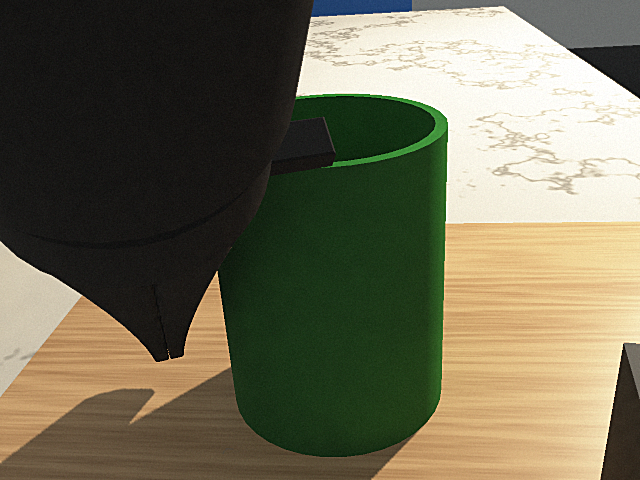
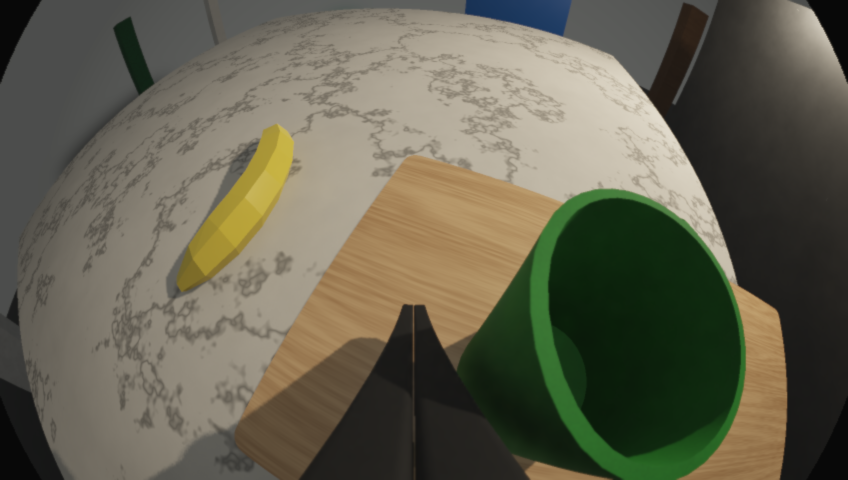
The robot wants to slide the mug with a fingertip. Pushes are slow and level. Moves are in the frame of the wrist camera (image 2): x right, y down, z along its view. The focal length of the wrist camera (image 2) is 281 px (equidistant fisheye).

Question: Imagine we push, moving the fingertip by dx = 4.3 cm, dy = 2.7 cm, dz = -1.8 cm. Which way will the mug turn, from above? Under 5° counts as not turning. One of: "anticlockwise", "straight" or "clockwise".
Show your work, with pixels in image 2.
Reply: The push goes from (413, 319) to (510, 385).
In image 2, it goes mostly right.
The center of mass is at (576, 355). Projected to the push's height, it's at (546, 369).
The push's line passes below the center of mass.
Pushing right, below the center of mass, turns it counterclockwise.
Answer: anticlockwise

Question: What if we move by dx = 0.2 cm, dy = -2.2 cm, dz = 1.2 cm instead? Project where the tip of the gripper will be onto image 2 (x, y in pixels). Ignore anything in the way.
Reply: (417, 270)

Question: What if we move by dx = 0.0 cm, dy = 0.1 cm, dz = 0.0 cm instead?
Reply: (413, 321)

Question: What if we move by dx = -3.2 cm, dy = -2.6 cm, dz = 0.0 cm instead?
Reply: (343, 263)
